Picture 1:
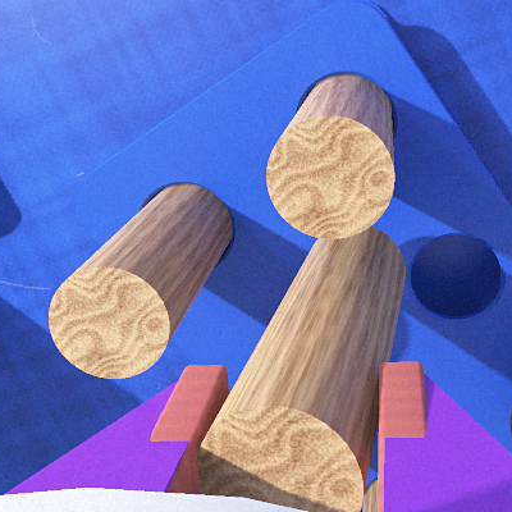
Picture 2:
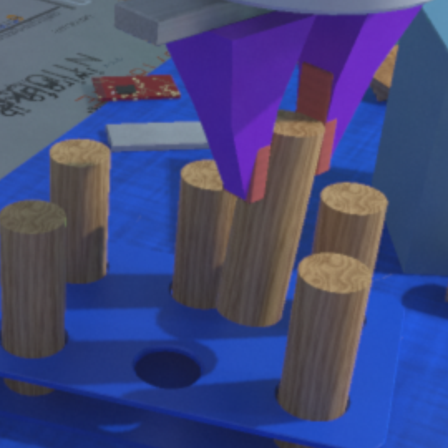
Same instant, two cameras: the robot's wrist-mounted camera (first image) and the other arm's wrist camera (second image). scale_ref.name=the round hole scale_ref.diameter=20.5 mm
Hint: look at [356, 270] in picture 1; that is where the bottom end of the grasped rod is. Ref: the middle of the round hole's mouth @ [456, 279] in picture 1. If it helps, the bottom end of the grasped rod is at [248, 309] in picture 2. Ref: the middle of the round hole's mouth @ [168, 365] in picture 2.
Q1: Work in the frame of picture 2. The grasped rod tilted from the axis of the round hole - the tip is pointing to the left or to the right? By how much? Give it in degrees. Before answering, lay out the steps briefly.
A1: Tip at [248, 309]
50 mm back along its center line: [282, 152]
If it were straight, that would be at [268, 156]
The difference has a component of 14.1 px to the right
At about 3.75 px/mm, that's 14.1 / 3.75 = 3.8 mm
Its back end leans asin(3.8 / 50) = 4° that way, so its tip points to the left
=> left, 4°

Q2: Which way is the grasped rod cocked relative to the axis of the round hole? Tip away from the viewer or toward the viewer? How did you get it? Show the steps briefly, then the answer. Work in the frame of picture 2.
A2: If it were straight, the grasped rod would be seen about 56° from end-on
It's seen about 60° from end-on
Its back end leans 60 - 56 = 4° away from the viewer, so its tip points toward the viewer
=> toward

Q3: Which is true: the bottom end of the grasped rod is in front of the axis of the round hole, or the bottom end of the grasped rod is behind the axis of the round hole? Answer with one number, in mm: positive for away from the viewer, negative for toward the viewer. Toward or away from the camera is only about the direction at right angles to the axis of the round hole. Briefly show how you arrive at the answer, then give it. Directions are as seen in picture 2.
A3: Picture 2: tip at [248, 309], round hole at [168, 365]
Picture 1: tip at [356, 270], round hole at [456, 279]
Let g be the gap along the axis, d the offset away from picture 2's camera, and s the offset to the right in picture 2
s ≈ 21.8 mm
In picture 2 it looks 18.7 mm out along the axis: 0.79 g + 0.61 d - 0.03 s = 18.7
In picture 1 it looks -18.6 mm across the axis (right is positive): -0.87 d - 0.49 s = -18.6
Solving: g = 17.5 mm, d = 9.1 mm
=> 9.1

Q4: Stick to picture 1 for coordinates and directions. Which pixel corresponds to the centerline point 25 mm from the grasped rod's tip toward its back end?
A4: [332, 333]

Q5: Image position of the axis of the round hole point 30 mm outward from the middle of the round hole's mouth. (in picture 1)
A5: [473, 349]

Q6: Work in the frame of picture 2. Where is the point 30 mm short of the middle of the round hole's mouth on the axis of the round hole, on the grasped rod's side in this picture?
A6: [174, 282]

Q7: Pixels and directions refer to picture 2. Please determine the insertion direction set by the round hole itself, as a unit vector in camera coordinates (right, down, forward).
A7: [-0.02, 0.82, 0.57]

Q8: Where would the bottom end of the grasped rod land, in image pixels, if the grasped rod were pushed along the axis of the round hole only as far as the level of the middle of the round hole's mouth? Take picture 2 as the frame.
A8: [242, 355]

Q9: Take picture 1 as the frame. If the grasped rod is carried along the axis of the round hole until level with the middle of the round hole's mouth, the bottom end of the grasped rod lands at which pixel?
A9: [359, 237]

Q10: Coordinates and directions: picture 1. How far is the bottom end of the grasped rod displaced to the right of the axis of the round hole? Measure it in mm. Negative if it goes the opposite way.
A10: -20.6
